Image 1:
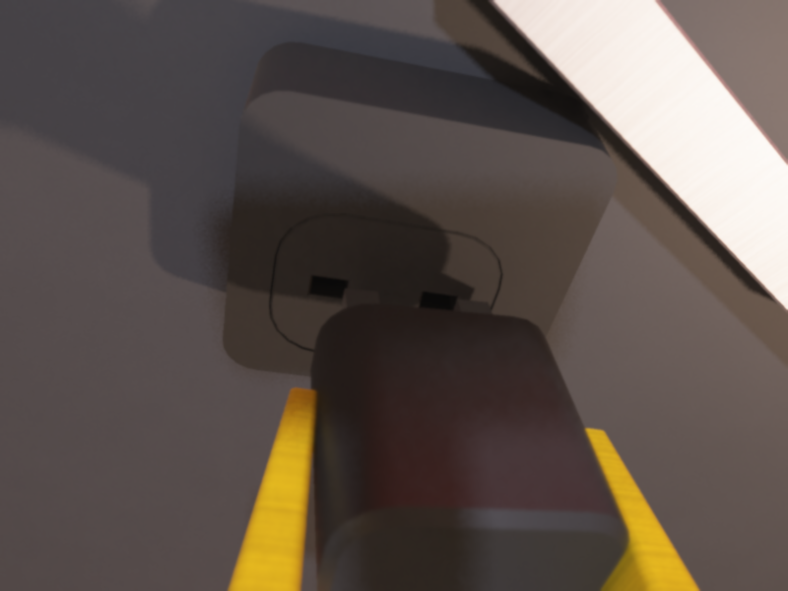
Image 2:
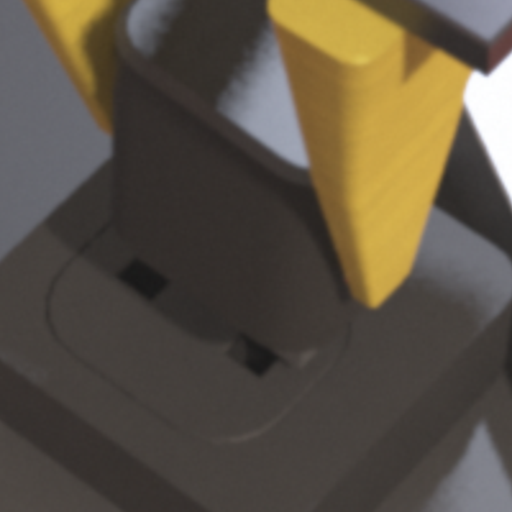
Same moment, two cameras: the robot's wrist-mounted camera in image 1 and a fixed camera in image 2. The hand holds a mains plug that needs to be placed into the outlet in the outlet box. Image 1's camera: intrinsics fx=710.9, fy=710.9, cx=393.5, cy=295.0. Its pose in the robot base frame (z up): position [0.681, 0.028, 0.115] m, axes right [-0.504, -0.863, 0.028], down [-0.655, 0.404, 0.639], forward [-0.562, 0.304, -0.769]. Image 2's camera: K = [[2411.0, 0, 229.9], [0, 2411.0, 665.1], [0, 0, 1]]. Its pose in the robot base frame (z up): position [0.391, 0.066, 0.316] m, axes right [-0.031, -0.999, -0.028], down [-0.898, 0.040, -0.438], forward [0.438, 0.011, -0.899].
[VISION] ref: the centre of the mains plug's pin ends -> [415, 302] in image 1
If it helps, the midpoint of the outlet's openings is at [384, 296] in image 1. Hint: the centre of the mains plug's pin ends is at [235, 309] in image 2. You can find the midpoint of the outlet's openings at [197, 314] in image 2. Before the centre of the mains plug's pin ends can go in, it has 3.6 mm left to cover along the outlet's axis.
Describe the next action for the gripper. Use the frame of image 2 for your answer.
Tilt the mains plug's rear end 5° left, pivoting on its tip. Move the mains plug 5.9 mm left and 1.9 mm farther from the camera. Then slide it straight in.
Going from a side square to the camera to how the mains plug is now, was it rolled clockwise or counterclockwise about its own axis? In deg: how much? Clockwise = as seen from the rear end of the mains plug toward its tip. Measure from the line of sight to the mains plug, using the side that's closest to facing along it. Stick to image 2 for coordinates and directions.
clockwise, 35°
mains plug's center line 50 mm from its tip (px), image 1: [465, 524]
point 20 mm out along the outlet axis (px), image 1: [386, 369]
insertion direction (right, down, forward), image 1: [-0.03, -0.64, 0.77]
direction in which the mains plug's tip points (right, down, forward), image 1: [-0.11, -0.61, 0.79]
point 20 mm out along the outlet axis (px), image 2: [192, 237]
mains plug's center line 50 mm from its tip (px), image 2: [261, 98]
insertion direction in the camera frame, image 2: [0.03, 0.44, 0.90]
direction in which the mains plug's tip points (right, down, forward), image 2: [-0.07, 0.43, 0.90]
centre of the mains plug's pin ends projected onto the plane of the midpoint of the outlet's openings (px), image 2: [236, 322]
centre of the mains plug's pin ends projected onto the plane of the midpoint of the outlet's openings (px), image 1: [414, 290]
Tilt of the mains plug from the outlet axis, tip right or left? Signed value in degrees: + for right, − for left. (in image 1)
-5
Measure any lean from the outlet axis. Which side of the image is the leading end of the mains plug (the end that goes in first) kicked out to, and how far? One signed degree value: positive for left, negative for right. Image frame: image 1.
5°
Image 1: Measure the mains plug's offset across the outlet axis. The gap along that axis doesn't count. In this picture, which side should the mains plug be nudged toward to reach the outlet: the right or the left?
It should be nudged toward the left.
